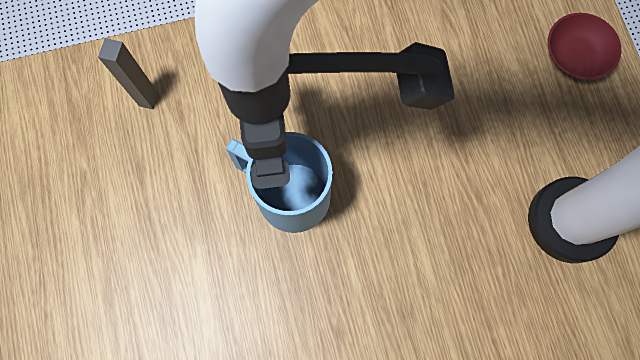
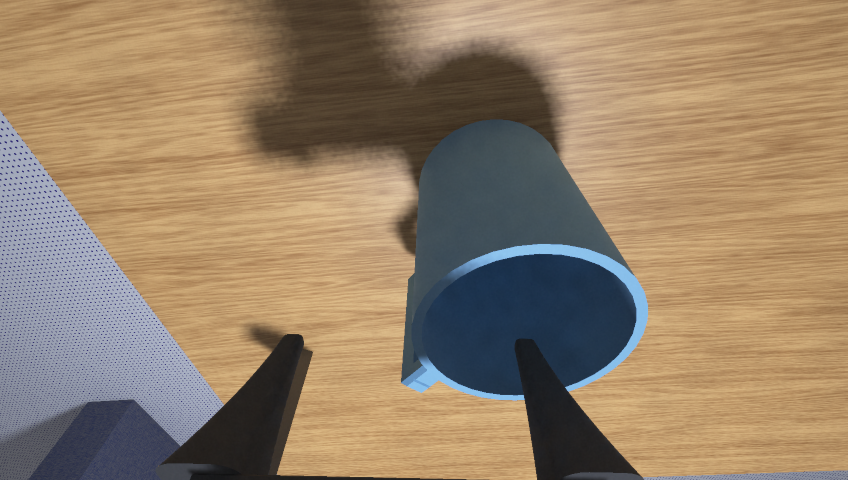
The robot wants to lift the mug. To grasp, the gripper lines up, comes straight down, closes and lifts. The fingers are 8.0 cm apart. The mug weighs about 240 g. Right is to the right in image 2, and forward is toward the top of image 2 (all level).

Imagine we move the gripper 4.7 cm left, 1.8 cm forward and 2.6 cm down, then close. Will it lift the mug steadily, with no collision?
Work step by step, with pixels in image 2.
Open fingertips: [197, 259] and [393, 263]
Their height above the table: 6.8 cm
Way in: a finger hits the mug at [411, 324].
Answer: No

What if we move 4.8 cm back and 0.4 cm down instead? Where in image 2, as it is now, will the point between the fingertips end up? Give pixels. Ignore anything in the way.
[411, 403]

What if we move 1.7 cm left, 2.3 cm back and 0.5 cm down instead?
[370, 367]

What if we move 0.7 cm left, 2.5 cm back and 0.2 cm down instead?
[393, 376]

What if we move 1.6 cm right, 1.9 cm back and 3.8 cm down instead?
[446, 304]
